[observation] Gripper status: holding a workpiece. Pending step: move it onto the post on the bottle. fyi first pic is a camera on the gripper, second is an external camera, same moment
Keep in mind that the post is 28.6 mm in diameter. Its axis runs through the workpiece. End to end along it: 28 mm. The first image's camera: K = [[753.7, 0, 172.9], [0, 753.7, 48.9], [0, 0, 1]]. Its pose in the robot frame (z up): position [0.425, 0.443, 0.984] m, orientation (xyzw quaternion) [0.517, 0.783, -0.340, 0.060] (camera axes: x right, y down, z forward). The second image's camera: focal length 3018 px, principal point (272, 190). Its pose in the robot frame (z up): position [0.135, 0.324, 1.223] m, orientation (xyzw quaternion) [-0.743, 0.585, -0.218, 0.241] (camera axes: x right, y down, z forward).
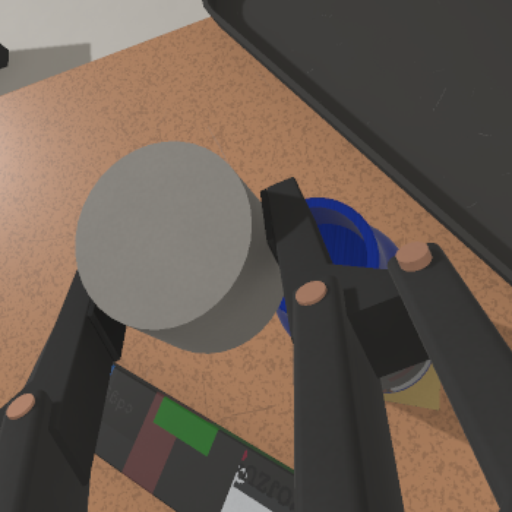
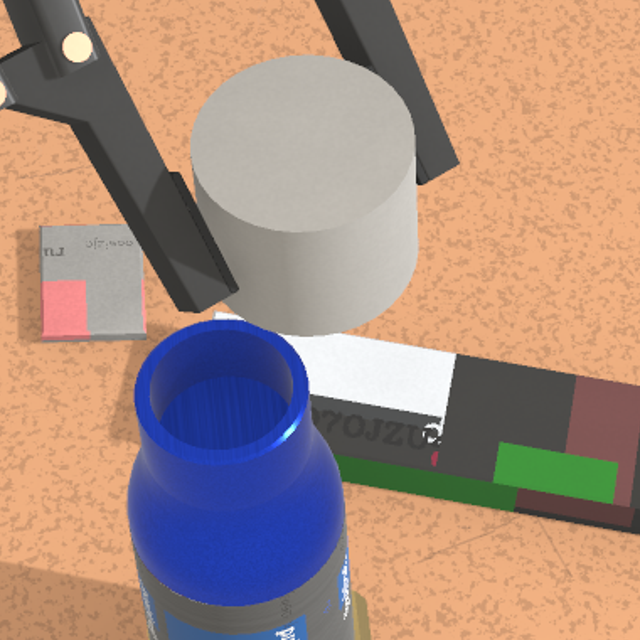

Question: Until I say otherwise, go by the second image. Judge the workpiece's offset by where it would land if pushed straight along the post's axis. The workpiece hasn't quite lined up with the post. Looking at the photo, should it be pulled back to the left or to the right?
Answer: It should be pulled back to the left.

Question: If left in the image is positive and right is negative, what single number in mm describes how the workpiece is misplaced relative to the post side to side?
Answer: -16.6 mm

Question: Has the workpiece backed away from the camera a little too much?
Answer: Yes

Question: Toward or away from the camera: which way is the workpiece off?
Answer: Away from the camera
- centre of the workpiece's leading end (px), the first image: (209, 266)
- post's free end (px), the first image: (315, 256)
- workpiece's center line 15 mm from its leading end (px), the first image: (184, 248)
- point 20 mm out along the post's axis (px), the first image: (295, 232)
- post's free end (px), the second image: (221, 388)
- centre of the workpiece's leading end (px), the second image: (310, 249)
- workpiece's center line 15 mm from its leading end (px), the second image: (306, 191)
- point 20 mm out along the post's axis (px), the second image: (212, 318)
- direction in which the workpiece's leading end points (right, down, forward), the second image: [0.06, 0.60, 0.79]
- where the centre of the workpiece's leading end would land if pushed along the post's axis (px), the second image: (317, 328)
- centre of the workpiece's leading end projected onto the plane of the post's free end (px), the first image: (239, 289)
